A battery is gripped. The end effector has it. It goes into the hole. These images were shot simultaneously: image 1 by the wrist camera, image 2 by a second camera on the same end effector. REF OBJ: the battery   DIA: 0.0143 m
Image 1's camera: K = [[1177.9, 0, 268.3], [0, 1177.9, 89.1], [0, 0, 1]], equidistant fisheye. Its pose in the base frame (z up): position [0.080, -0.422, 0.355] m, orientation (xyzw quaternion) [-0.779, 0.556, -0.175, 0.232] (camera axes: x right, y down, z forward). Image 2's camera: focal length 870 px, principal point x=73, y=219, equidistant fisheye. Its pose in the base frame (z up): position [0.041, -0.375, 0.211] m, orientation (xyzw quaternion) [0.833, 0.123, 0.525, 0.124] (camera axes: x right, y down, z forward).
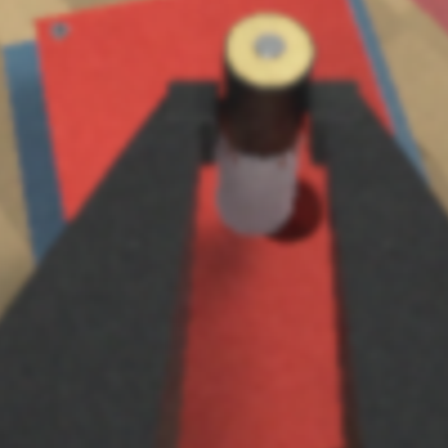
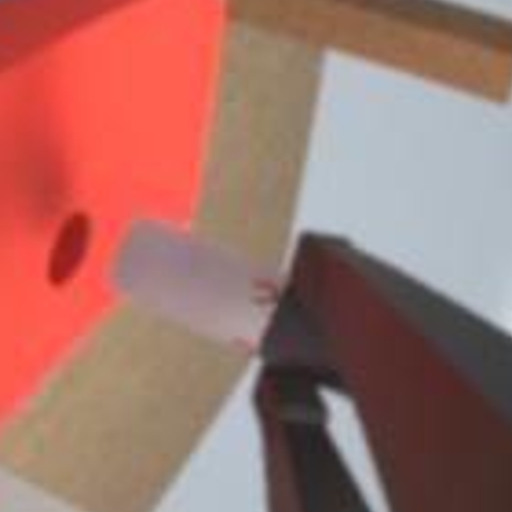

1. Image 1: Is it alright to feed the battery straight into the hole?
Not yet. Swing the battery's rear end 2.7° left, pivoting on its tip. Move the battery 6.5 mm right and 6.1 mm away from the camera. Then guide it straight in.
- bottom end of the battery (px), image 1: x=253, y=202
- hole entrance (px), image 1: x=286, y=208
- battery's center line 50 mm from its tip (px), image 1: x=269, y=48
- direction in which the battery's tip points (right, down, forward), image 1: [-0.06, 0.55, 0.83]
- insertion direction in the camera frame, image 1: [-0.01, 0.56, 0.83]
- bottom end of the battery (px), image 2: x=128, y=251
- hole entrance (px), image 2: x=71, y=249
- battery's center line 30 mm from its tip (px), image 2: x=286, y=323
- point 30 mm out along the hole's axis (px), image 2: x=217, y=309
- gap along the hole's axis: 13.6 mm
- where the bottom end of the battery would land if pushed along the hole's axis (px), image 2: x=62, y=224
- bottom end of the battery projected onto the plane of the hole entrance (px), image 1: x=252, y=234
